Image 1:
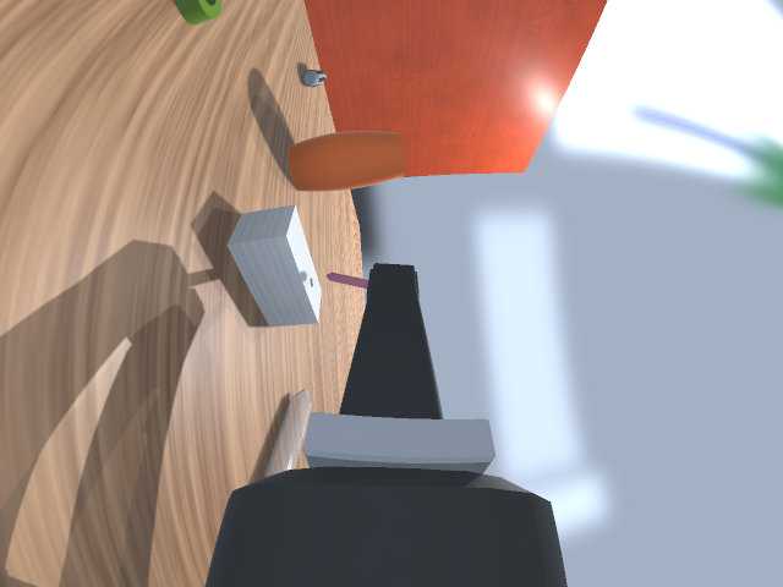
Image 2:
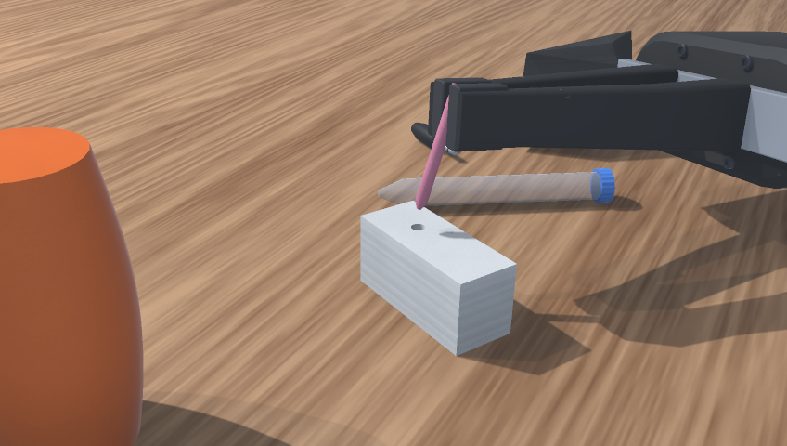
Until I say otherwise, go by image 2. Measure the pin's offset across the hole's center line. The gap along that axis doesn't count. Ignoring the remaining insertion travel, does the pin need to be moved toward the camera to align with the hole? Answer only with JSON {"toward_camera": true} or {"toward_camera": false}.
{"toward_camera": false}
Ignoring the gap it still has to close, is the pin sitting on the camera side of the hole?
Yes
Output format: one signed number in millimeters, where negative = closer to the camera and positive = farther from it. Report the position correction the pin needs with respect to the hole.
2.6
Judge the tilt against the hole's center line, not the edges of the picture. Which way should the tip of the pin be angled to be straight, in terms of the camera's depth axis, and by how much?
Away from the camera, 15°
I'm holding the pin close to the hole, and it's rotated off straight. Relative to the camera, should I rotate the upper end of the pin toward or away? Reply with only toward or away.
toward
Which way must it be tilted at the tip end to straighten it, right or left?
right
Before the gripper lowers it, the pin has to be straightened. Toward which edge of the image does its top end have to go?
Left
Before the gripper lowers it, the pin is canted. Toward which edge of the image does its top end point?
Right
